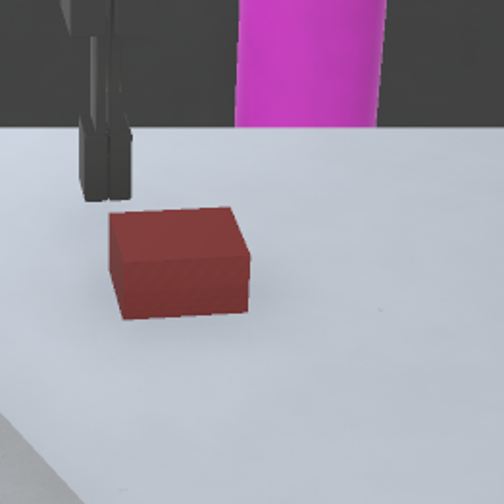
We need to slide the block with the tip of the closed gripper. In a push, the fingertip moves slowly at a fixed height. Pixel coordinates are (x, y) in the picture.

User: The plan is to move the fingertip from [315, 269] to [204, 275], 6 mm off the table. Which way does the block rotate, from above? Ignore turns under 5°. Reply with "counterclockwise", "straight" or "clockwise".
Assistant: straight
